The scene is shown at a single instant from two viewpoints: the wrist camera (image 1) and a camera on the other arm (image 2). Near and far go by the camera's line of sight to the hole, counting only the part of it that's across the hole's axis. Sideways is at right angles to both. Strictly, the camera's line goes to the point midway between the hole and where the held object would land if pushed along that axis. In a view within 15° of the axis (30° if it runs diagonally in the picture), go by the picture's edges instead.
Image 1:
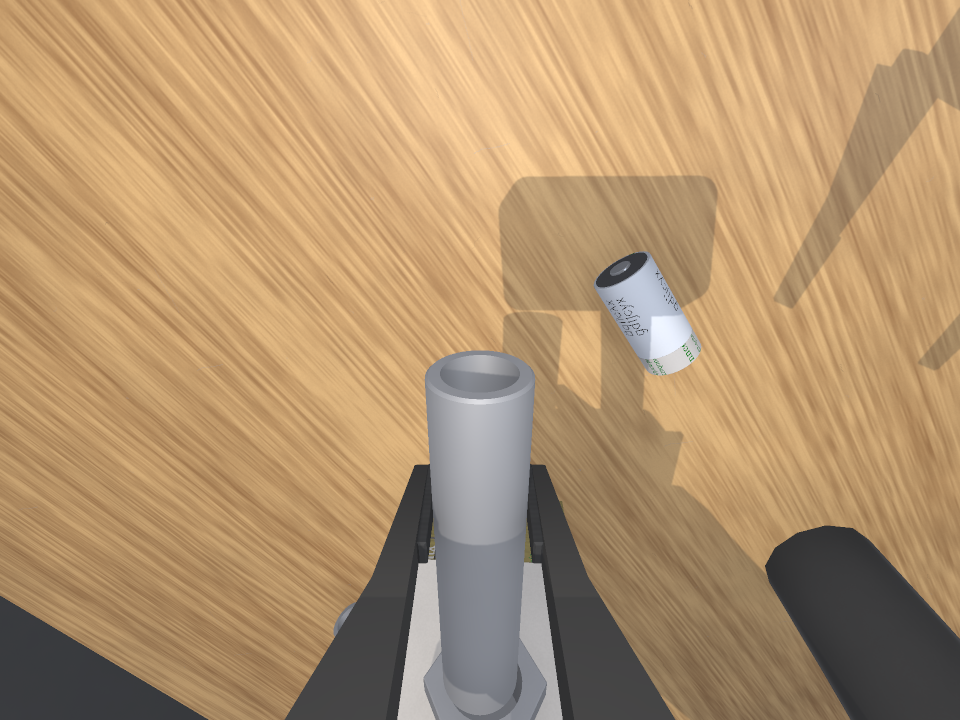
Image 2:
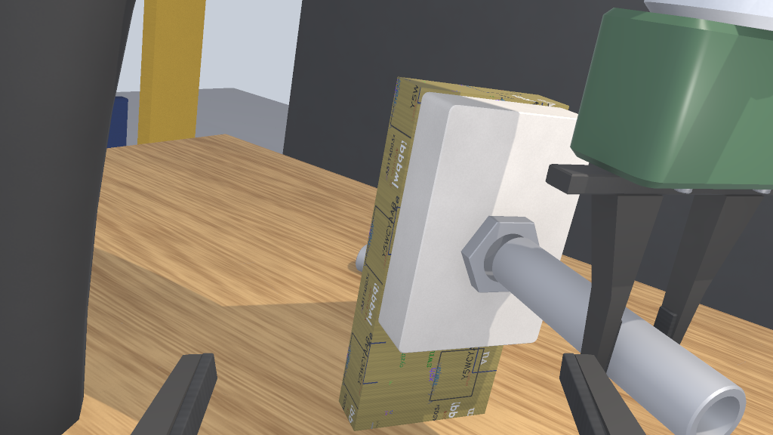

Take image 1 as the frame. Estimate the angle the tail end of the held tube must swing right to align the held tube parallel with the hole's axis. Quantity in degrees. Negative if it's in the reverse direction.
0.0

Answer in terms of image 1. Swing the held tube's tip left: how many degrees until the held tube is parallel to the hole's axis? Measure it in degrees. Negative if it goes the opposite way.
0.0

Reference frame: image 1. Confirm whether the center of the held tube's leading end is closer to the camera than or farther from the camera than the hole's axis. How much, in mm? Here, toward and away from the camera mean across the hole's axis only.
0.3 mm closer

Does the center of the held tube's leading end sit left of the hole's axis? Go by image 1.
Yes

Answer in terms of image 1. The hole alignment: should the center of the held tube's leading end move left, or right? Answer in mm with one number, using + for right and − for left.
1.6

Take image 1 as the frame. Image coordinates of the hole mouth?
(484, 679)

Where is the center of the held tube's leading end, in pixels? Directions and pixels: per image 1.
(480, 673)

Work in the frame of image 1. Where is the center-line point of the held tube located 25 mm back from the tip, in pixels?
(480, 623)

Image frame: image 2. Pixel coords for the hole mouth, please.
(507, 258)

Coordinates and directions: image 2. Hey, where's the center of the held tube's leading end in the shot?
(515, 261)

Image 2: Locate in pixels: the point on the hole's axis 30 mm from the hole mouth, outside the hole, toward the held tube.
(546, 289)

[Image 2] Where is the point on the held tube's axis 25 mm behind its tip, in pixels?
(548, 287)

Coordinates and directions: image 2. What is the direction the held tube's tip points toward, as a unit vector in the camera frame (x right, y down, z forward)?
[-0.39, -0.37, 0.85]

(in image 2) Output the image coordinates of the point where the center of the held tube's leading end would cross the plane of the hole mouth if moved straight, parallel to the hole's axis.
(510, 257)

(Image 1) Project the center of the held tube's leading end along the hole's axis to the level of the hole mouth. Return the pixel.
(480, 680)
